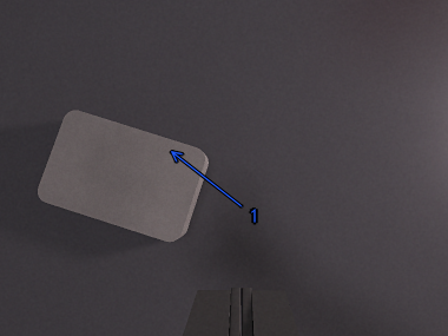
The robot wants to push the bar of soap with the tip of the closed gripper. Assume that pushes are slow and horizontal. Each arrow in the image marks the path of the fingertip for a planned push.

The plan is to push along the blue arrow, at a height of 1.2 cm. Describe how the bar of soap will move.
It slides, and turns counterclockwise by about 20° (seen from above).

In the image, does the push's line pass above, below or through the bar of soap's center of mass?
Above it

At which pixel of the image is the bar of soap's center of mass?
[127, 176]

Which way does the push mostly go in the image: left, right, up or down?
left

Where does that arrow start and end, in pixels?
From [241, 206] to [172, 151]
